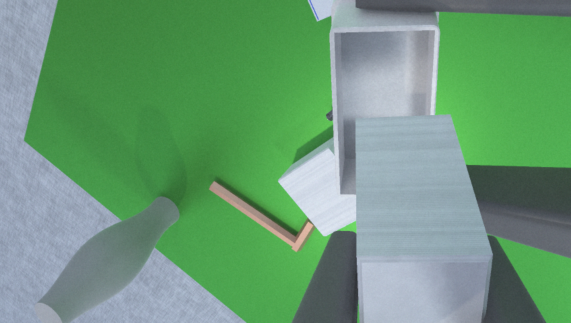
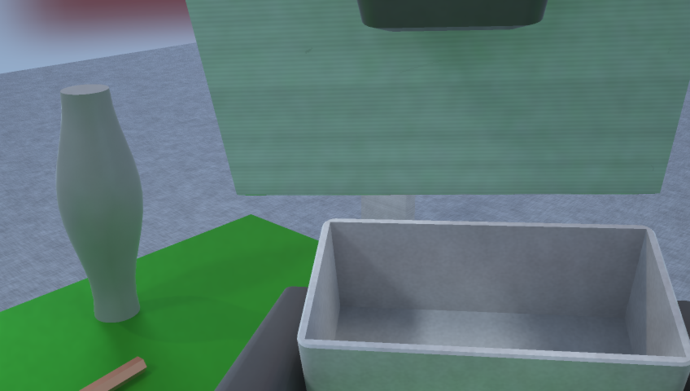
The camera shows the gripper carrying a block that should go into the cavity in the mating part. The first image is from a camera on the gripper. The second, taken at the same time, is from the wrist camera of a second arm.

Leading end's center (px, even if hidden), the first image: (401, 199)
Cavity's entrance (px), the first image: (383, 120)
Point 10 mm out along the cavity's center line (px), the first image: (382, 135)
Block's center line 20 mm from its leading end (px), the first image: (407, 247)
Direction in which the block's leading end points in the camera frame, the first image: [0.10, -0.54, 0.84]
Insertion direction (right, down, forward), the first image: [0.15, -0.53, 0.84]
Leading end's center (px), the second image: (439, 142)
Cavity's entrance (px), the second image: (485, 280)
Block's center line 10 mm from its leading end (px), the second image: (439, 80)
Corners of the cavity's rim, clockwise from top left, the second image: (330, 221), (646, 228), (686, 357), (304, 339)
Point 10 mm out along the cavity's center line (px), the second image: (488, 236)
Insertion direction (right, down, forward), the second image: [0.08, 0.78, 0.62]
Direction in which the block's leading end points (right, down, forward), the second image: [0.10, 0.75, 0.66]
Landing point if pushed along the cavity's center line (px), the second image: (439, 302)
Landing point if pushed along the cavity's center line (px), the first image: (399, 141)
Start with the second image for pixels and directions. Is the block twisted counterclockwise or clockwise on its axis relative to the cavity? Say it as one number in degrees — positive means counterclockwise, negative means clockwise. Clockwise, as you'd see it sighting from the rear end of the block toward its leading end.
1
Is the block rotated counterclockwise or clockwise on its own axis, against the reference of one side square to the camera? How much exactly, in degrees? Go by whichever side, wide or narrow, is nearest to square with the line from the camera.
1° clockwise
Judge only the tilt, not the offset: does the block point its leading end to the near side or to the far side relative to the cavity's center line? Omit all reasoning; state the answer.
Far side
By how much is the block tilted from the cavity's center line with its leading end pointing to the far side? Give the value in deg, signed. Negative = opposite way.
3
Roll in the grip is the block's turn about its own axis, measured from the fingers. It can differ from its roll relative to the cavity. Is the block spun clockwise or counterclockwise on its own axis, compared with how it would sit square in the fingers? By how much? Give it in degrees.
1° counterclockwise
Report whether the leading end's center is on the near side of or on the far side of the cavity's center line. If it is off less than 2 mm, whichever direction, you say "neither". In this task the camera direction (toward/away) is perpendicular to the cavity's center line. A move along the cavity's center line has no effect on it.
Near side
